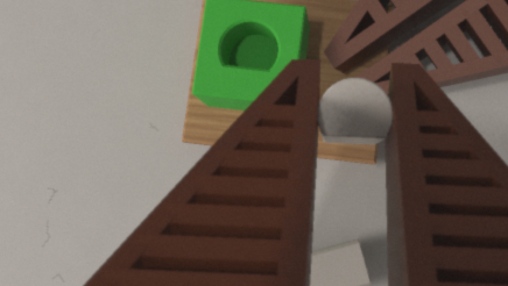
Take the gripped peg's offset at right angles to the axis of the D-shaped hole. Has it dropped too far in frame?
Yes
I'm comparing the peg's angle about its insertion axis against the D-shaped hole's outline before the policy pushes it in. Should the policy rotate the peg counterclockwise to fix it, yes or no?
No.
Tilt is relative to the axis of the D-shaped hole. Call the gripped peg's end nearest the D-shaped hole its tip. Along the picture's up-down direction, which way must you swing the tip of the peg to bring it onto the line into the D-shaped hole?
Downward
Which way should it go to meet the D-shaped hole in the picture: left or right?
Left
